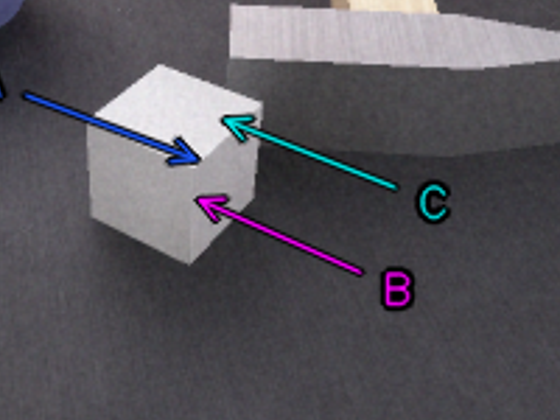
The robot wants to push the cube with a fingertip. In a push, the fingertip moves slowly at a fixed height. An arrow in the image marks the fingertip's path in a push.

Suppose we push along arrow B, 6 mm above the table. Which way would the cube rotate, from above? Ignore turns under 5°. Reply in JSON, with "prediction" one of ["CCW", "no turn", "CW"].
{"prediction": "no turn"}
